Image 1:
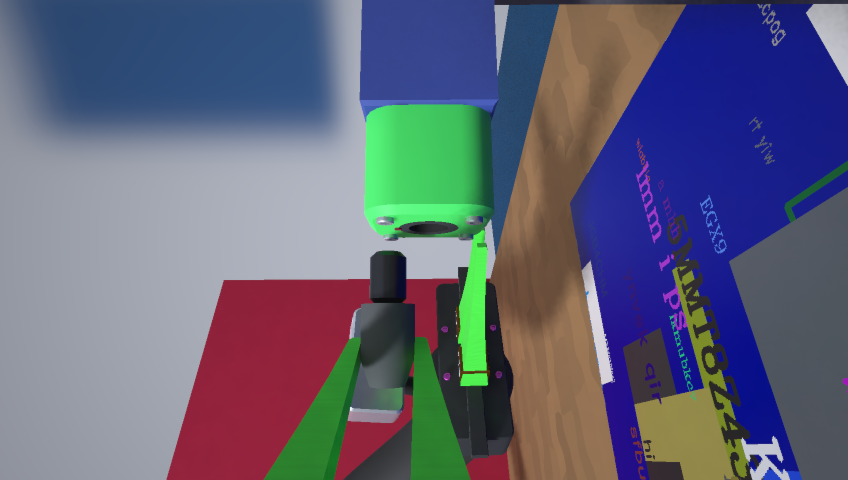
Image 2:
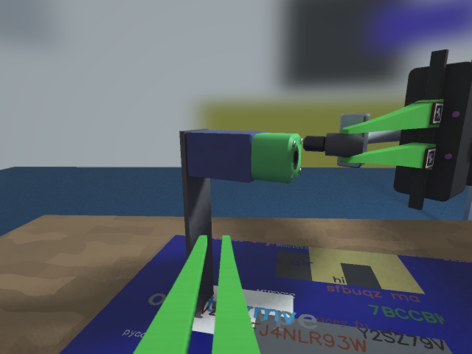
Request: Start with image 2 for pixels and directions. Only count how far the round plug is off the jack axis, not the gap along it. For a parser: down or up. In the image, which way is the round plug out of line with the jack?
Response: up

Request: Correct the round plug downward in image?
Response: Yes

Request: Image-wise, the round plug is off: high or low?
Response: High

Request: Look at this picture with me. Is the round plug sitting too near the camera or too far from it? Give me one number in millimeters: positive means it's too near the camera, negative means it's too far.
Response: +6 mm

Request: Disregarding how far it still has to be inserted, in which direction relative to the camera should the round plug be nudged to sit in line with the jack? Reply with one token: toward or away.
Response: away
